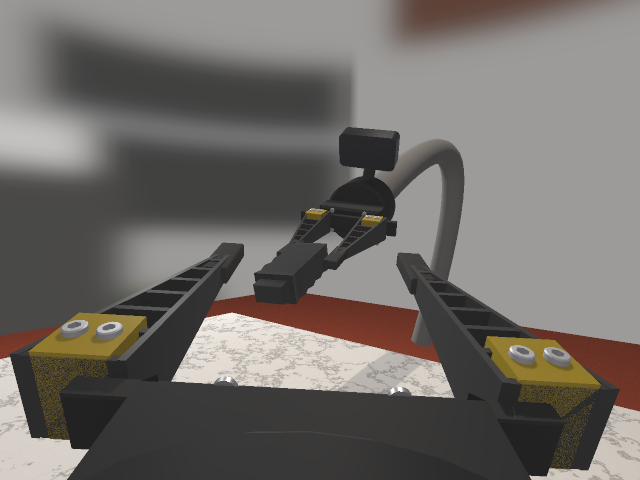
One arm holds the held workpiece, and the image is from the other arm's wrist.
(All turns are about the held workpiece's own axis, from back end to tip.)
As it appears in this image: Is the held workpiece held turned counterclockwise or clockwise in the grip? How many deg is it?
counterclockwise, 7°

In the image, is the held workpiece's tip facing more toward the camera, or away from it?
toward
